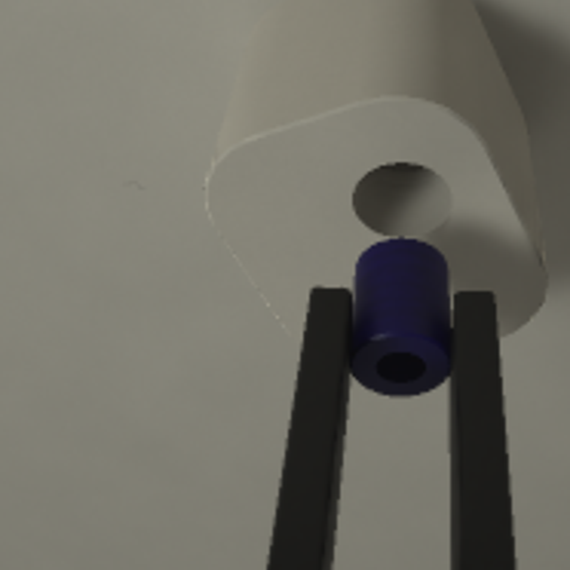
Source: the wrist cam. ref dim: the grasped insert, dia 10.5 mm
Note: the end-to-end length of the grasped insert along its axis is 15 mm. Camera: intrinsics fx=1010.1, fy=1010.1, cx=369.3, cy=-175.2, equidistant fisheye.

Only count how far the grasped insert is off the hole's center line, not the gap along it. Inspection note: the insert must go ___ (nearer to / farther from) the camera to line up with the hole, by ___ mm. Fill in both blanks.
Nearer to, 4.1 mm
